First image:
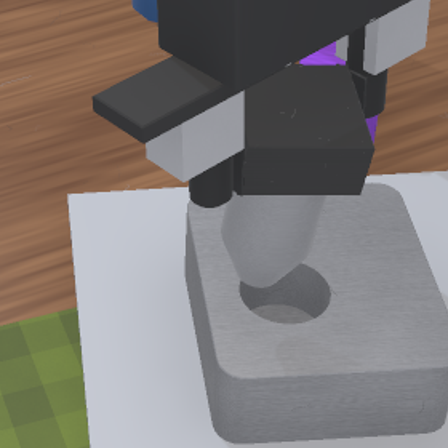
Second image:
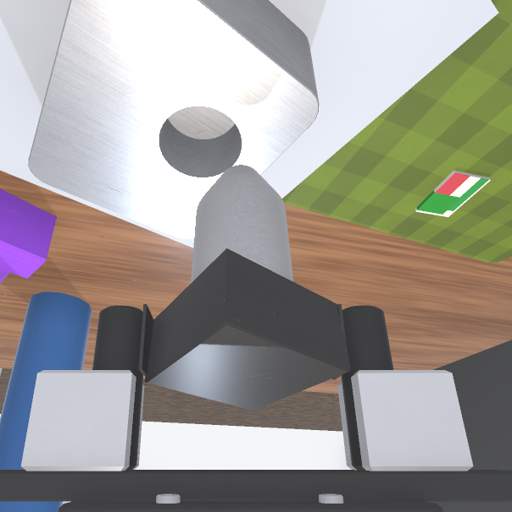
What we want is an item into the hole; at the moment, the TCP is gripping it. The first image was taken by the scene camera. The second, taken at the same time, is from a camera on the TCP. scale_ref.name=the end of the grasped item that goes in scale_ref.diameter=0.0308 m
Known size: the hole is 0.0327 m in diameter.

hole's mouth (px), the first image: [284, 291]
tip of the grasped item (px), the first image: [257, 270]
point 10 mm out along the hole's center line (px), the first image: [286, 271]
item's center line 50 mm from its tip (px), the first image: [283, 169]
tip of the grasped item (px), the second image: [240, 183]
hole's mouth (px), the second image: [200, 145]
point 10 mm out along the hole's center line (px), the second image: [199, 163]
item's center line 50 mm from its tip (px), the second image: [241, 290]
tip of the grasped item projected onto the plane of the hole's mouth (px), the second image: [239, 145]
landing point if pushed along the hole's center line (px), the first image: [254, 310]

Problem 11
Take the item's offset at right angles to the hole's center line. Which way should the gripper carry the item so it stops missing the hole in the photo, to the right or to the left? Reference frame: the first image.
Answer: It should carry it to the right.

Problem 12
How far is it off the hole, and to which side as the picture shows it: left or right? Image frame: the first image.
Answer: 10.1 mm to the left

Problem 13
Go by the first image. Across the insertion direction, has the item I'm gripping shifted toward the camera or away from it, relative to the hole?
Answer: It has shifted toward the camera.

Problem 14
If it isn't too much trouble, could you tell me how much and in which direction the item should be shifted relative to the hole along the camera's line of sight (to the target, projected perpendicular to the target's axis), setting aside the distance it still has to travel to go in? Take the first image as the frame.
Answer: 11.5 mm away from the camera

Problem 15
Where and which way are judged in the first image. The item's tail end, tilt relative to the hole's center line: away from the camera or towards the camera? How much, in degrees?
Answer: towards, 4°

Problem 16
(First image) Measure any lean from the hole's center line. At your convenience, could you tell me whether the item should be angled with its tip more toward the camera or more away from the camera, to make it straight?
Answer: Toward

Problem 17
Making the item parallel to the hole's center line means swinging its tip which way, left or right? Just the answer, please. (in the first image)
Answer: right

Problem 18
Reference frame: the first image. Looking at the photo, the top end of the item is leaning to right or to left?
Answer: right

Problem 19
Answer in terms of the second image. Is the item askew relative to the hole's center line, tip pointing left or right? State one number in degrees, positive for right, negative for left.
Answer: 1
